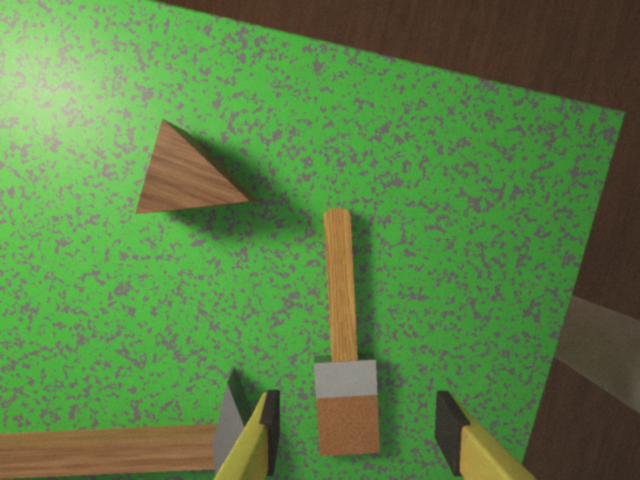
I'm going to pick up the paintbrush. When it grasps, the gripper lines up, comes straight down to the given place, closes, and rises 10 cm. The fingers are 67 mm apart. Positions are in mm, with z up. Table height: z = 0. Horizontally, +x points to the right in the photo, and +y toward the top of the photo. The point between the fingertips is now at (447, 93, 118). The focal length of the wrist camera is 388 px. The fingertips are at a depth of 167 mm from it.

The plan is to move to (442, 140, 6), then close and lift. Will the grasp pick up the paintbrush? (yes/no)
yes
